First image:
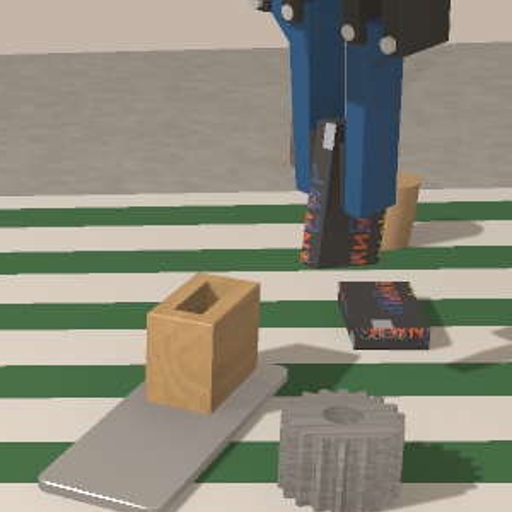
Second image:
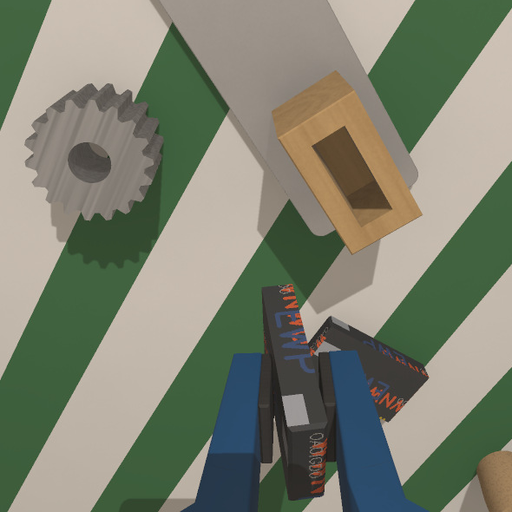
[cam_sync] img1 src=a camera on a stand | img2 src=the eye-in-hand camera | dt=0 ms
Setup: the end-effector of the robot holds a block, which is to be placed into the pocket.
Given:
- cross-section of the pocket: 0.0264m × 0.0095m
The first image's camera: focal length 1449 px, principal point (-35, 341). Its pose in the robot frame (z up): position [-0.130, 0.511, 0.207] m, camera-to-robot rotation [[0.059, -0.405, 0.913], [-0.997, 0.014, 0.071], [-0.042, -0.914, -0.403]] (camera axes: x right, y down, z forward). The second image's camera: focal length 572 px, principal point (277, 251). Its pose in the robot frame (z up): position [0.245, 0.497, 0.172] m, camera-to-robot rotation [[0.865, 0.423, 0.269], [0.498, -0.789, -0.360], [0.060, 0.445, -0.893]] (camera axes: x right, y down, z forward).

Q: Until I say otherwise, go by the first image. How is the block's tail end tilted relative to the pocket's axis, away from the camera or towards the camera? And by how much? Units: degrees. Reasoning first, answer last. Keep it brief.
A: Tip at (339, 264)
10 mm back along its center line: (343, 232)
If it were straight, that would be at (341, 233)
The difference has a component of 1.7 px away from the camera
At about 1.1 px/mm, that's 1.7 / 1.1 = 1.5 mm
Its tail end leans asin(1.5 / 10) = 9° that way, so its tip points towards the camera
=> 9° away
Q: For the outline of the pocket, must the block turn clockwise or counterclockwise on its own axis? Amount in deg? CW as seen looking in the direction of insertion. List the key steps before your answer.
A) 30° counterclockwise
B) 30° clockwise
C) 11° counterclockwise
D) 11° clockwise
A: Across its tip, its midline runs from (310, 266) to (367, 262)
Matched to the pocket, that would run from (327, 270) to (351, 258)
So it's rolled about 30° clockwise
=> A
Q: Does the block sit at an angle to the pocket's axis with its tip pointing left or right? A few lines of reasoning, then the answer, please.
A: Tip at (339, 264)
10 mm back along its center line: (343, 232)
If it were straight, that would be at (341, 233)
The difference has a component of 2.3 px right
At about 3.37 px/mm, that's 2.3 / 3.37 = 0.7 mm
Its tail end leans asin(0.7 / 10) = 4° that way, so its tip points left
=> left
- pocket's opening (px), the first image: (204, 297)
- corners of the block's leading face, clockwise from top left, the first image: (303, 264), (360, 260), (375, 264), (317, 269)
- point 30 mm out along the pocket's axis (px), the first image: (207, 205)
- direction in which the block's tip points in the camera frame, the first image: [-0.06, 0.96, 0.27]
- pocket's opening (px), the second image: (353, 178)
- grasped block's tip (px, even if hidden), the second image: (277, 320)
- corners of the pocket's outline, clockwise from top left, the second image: (311, 146), (344, 125), (392, 209), (361, 227)
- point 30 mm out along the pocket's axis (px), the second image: (378, 226)
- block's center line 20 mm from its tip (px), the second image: (289, 376)
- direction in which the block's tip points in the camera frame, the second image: [-0.14, -0.57, 0.81]
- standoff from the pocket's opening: 10.0 mm
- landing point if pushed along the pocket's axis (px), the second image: (275, 300)
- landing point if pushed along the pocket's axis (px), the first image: (337, 294)
